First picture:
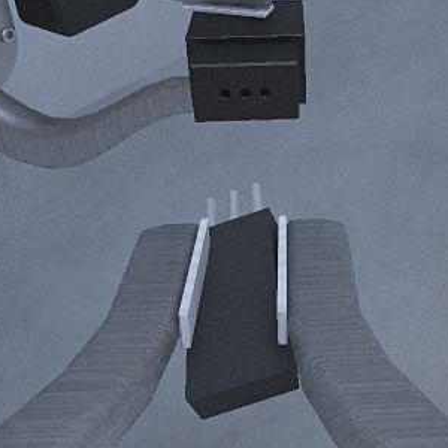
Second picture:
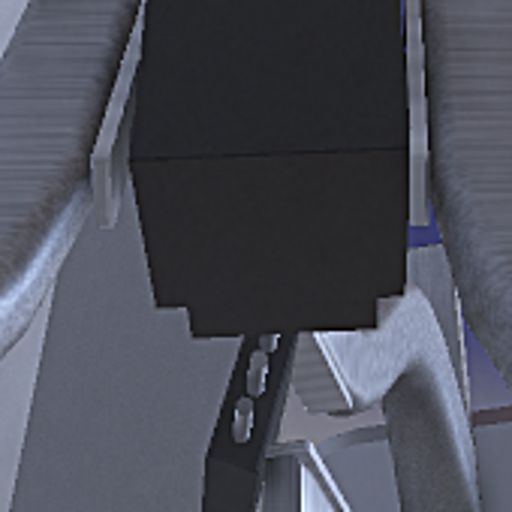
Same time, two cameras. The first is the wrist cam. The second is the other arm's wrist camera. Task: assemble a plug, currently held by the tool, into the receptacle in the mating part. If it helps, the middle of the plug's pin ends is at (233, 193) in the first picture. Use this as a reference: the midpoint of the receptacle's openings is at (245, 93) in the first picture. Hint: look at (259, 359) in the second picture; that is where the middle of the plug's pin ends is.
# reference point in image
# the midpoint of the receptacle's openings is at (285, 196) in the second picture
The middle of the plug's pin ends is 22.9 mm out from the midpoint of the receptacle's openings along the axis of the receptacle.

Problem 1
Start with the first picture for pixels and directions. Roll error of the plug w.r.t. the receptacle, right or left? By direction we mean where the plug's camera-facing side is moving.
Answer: left
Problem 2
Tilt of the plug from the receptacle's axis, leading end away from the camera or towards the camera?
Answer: towards
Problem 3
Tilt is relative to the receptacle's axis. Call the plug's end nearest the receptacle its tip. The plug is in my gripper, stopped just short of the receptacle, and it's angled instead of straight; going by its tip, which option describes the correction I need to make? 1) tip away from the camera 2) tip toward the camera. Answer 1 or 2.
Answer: 1
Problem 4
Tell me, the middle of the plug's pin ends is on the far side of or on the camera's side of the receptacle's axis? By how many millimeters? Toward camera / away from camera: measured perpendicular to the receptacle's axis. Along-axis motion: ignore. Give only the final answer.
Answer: far side, 3.0 mm
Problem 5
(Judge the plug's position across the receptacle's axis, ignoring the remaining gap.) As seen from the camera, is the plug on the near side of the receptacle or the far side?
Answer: far
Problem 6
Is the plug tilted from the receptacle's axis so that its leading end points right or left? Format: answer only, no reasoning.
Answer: left
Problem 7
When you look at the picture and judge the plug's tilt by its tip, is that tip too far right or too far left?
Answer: The tip is too far left.
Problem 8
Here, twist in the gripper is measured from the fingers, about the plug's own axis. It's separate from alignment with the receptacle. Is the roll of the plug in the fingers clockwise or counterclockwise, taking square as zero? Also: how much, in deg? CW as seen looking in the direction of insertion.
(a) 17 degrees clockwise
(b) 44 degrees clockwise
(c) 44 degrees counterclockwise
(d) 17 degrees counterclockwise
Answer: d
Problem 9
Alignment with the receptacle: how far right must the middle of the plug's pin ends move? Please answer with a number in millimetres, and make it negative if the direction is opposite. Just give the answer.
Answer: 0.4
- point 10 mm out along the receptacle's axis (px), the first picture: (242, 126)
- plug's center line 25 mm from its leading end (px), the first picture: (241, 356)
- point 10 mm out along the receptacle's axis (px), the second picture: (290, 266)
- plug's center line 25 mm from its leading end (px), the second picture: (245, 454)
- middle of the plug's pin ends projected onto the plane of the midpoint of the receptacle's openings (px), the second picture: (244, 209)
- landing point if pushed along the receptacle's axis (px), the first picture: (241, 107)
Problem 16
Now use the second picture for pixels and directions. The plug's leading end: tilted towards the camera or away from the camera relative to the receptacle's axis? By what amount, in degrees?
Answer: towards, 6 degrees
